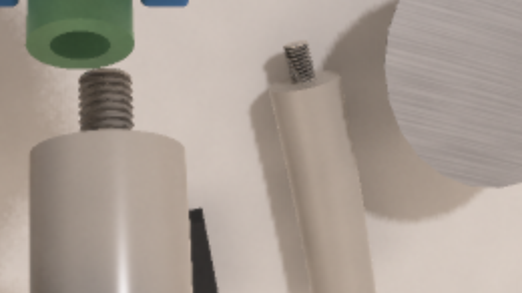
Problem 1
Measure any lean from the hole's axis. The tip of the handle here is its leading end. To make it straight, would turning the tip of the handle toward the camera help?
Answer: No
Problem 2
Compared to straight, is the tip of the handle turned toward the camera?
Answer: Yes
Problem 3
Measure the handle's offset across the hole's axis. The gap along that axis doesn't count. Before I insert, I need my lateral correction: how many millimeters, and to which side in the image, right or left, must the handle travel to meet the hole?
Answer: 3.6 mm, left
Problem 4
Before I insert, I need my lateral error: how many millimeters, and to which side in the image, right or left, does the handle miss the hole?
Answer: 3.6 mm, right
